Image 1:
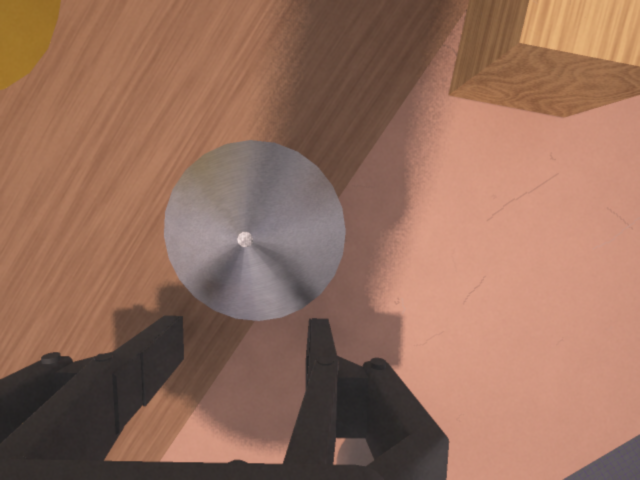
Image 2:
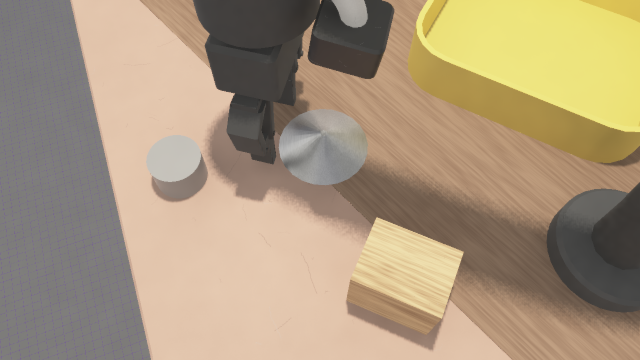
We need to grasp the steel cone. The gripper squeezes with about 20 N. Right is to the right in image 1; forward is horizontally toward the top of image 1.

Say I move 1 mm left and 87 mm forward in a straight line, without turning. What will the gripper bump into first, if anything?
The steel cone
